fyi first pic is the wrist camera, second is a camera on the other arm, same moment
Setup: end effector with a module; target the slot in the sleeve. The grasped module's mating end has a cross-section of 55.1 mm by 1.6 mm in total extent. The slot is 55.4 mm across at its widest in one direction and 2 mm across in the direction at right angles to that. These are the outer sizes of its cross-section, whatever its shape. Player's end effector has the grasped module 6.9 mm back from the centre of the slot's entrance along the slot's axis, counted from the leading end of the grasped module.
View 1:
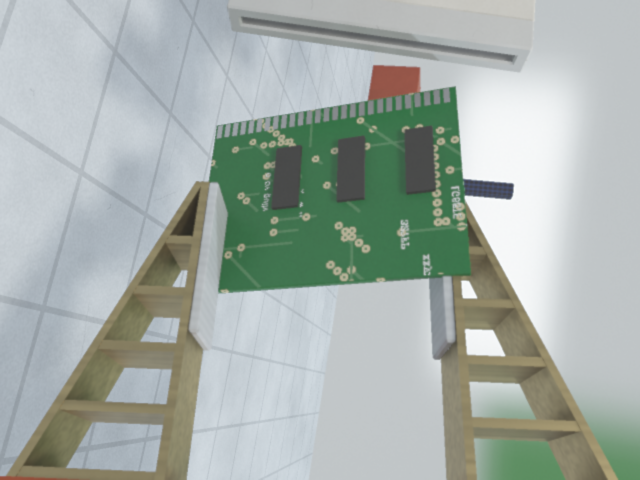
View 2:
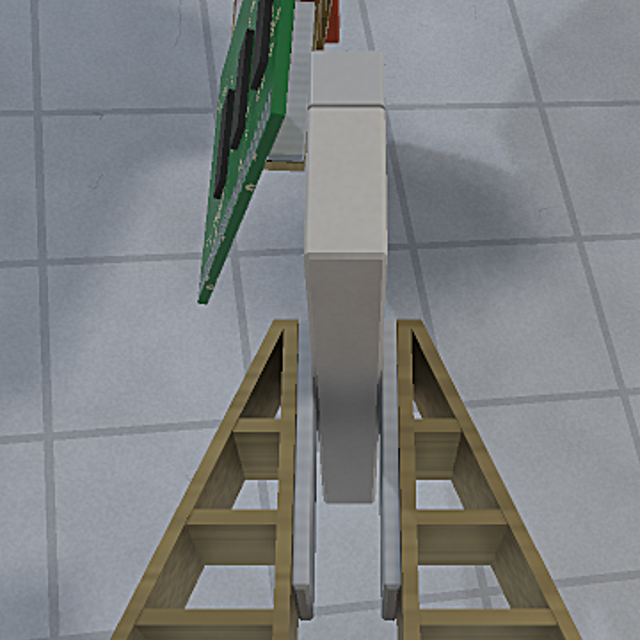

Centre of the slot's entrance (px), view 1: (374, 40)
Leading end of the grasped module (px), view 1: (329, 108)
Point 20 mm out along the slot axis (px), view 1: (358, 122)
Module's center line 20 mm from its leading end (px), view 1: (326, 185)
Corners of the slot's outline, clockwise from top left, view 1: (242, 18), (512, 56), (509, 63), (243, 25)
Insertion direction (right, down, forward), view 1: [0.19, -0.91, 0.38]
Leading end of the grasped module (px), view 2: (233, 227)
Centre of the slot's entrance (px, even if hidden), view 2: (348, 235)
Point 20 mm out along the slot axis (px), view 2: (348, 110)
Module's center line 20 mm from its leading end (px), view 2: (245, 98)
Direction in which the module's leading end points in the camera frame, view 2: [-0.05, 0.96, -0.29]
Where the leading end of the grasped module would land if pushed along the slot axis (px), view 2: (230, 271)
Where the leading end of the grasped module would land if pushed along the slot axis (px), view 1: (335, 83)
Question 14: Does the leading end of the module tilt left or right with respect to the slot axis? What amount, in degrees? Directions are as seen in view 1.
8° left
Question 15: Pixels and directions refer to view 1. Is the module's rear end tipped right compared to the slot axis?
Yes
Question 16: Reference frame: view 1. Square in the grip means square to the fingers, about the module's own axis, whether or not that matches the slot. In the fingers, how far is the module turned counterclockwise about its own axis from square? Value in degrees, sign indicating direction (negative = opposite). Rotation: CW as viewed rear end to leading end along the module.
17
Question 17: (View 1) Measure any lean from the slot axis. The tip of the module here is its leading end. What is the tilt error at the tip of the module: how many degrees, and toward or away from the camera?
4° away from the camera
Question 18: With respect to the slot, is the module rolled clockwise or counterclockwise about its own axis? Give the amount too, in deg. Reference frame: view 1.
17° counterclockwise
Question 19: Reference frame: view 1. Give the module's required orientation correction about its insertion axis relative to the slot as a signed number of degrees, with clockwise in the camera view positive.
17°
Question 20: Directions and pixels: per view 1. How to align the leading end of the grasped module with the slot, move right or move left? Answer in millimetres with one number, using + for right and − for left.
6
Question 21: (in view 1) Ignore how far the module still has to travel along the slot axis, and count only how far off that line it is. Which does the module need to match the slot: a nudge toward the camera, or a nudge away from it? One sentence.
It needs a nudge toward the camera.
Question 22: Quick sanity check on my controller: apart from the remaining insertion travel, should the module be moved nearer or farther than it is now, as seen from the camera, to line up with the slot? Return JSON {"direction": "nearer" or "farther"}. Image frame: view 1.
{"direction": "nearer"}
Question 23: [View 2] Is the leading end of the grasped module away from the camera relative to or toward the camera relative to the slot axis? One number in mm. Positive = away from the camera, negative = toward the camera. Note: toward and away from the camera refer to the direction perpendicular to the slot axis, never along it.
9
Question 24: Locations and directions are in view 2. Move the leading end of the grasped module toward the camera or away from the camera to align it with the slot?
Toward
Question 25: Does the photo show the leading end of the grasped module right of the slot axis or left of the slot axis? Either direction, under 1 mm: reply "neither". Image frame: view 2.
Left
